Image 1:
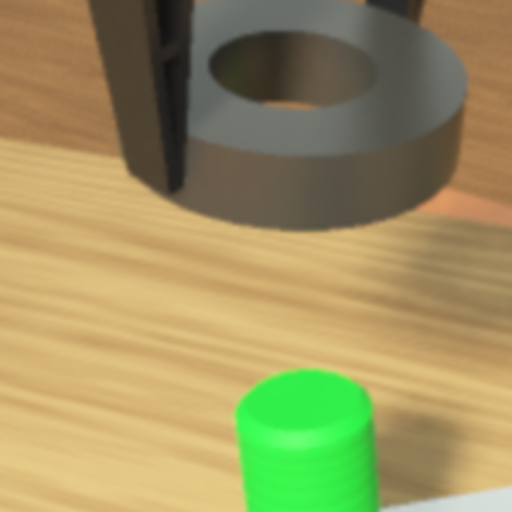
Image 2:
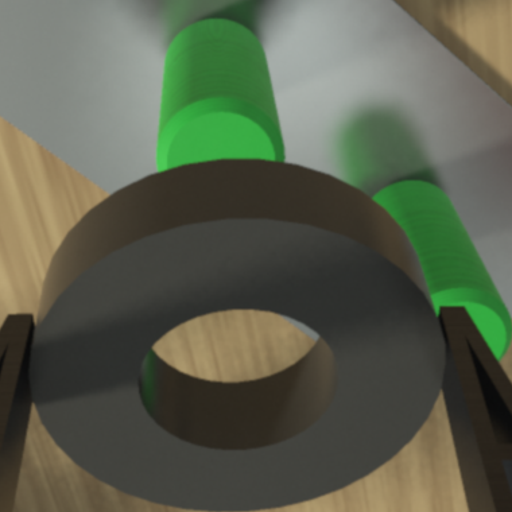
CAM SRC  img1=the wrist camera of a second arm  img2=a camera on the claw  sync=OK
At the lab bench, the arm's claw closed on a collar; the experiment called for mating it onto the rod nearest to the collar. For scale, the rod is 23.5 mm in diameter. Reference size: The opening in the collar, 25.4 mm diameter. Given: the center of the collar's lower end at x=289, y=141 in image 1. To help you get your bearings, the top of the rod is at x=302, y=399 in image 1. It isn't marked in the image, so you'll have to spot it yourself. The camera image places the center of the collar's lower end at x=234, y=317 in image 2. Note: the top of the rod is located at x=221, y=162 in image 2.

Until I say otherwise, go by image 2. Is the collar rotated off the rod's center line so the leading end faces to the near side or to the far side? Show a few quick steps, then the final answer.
If it were straight, the collar would be seen about 34° from end-on
It's seen about 43° from end-on
Its rear end leans 43 - 34 = 9° to the far side, so its leading end points to the near side
Answer: Near side

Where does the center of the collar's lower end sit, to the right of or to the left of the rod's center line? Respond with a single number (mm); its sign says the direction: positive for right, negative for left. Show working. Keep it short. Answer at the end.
Leading end at x=234, y=317, rod at x=221, y=162
Gap along the axis ≈ 47.2 mm
Pushed straight on, it lands at x=224, y=171
Its miss has a component of 3.4 px right
Scale that way ≈ 5.55 px/mm
Offset = 3.4 / 5.55 = 0.6 mm
Answer: 0.6

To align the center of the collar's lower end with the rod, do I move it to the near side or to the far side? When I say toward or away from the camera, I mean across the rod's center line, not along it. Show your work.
Image 2: leading end at x=234, y=317, rod at x=221, y=162
Image 1: leading end at x=289, y=141, rod at x=302, y=399
Let g be the gap along the axis, d the offset away from image 2's camera, and s the offset to the right in image 2
s ≈ 0.6 mm
In image 2 it looks 21.2 mm out along the axis: 0.42 g + 0.91 d = 21.2
In image 1 it looks 39.5 mm out along the axis: 0.84 g - 0.34 d + 0.41 s = 39.5
Solving: g = 47.3 mm, d = 1.5 mm
Answer: Near side
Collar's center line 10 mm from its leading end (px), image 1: x=292, y=83
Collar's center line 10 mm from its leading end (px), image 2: x=237, y=370
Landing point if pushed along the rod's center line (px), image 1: x=312, y=400

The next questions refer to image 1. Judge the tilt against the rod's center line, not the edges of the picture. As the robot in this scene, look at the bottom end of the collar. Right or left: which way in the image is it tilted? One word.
left

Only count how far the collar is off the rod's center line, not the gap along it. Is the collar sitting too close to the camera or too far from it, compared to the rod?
Too close

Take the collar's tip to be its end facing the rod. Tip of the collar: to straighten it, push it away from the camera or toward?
Toward
